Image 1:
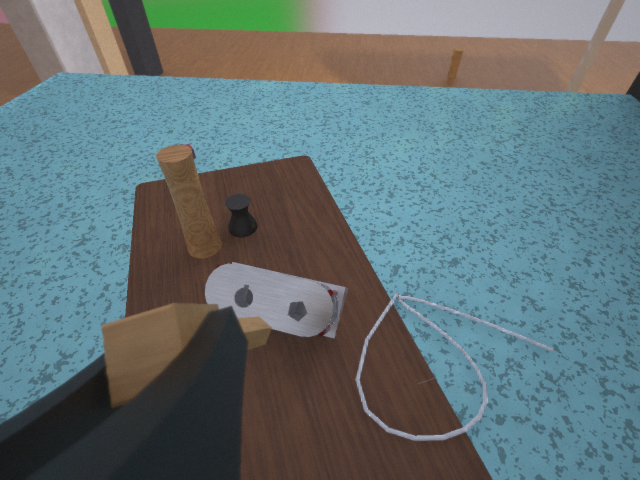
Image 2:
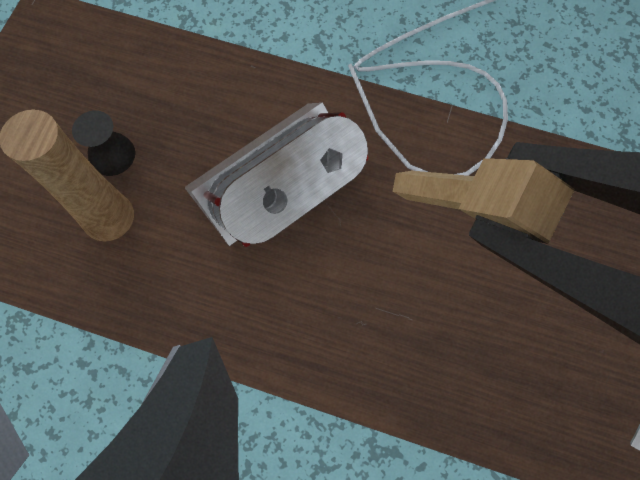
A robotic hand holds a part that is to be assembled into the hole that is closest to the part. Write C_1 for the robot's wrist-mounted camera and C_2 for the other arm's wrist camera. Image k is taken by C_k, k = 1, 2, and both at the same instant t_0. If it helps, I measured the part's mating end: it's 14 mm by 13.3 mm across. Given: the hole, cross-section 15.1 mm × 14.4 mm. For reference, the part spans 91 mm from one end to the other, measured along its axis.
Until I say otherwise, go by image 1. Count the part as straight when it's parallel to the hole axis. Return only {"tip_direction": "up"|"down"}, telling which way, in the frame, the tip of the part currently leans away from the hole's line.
{"tip_direction": "down"}
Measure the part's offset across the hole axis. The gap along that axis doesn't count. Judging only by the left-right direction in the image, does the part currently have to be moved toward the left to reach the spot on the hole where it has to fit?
No
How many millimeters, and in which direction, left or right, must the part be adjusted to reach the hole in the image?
2 mm, right
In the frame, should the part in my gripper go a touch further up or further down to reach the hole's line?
up
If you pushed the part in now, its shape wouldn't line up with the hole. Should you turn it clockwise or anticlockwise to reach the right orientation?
Turn it clockwise.
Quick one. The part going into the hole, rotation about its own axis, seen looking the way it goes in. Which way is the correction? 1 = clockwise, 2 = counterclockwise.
1
